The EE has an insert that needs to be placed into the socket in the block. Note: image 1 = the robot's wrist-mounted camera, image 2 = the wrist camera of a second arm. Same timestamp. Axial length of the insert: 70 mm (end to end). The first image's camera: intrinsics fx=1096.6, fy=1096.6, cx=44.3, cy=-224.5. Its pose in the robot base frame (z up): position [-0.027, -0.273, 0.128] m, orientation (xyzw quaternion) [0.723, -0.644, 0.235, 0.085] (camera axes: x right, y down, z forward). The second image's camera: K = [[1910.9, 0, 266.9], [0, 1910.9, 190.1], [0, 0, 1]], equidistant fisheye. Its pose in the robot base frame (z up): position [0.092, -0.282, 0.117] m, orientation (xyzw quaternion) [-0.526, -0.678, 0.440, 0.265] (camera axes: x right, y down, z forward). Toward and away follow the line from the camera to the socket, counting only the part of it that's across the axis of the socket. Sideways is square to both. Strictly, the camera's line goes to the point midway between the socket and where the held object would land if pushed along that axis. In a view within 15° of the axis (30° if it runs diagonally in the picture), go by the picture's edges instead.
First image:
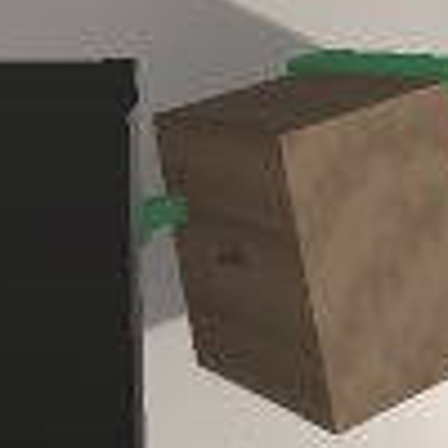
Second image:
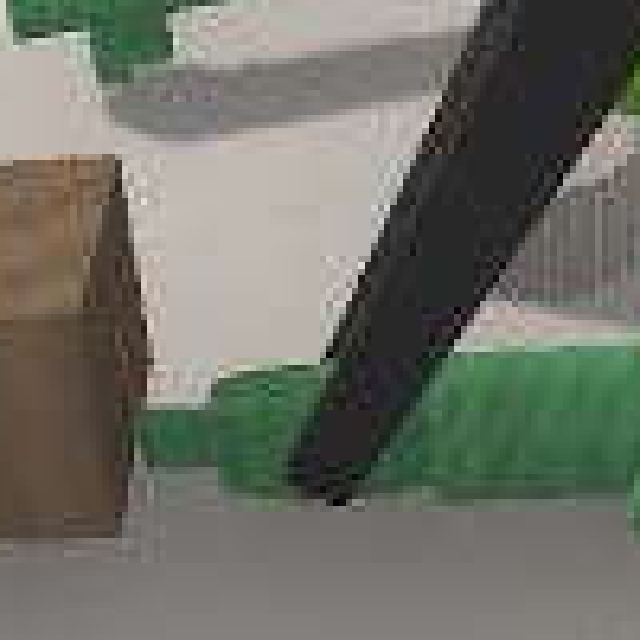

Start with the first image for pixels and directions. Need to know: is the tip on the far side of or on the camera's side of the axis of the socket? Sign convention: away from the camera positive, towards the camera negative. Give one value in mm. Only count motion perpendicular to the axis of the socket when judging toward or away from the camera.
5.1
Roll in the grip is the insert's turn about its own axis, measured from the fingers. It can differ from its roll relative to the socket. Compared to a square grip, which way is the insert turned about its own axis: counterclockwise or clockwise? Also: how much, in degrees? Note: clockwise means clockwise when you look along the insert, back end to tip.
Can't tell exactly from this view: probably between 21° counterclockwise and 62° counterclockwise. I'd look again from closer, or from another side.
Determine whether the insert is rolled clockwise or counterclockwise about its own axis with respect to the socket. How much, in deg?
Can't tell exactly from this view: somewhere between 6° counterclockwise and 46° counterclockwise. I'd look again from closer, or from another side.
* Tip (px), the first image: [173, 206]
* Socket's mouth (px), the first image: [225, 251]
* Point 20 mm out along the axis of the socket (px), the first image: [76, 307]
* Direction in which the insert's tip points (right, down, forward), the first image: [0.88, -0.06, 0.47]
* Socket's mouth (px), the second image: [121, 356]
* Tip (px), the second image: [143, 439]
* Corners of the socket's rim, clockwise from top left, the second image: [118, 321], [127, 373], [123, 391], [114, 339]
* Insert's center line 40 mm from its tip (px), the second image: [552, 423]
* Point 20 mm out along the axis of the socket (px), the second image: [323, 344]
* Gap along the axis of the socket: 1.7 mm
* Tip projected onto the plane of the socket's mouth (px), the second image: [126, 440]
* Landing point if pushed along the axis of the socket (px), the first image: [184, 202]
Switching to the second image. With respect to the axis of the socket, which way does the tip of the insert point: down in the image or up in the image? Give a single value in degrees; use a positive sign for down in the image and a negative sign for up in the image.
-1
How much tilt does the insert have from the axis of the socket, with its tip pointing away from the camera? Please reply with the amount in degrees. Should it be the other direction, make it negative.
2
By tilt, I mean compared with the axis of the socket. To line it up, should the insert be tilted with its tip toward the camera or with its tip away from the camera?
Tilt it 2° with its tip toward the camera.
